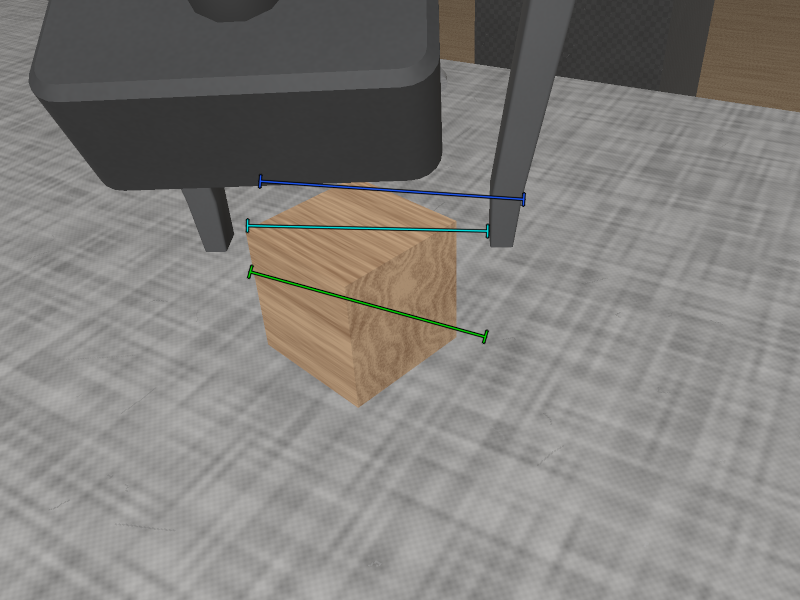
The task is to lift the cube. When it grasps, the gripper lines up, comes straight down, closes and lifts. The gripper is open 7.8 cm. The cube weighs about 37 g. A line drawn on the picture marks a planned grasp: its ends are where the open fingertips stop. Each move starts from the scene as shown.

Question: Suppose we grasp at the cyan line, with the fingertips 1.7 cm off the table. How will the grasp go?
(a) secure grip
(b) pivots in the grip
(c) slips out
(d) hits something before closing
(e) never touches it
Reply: e

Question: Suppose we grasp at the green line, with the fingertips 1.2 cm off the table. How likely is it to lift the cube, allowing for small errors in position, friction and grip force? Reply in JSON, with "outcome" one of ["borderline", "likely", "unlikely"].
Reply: {"outcome": "likely"}

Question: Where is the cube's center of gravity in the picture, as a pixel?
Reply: [356, 286]
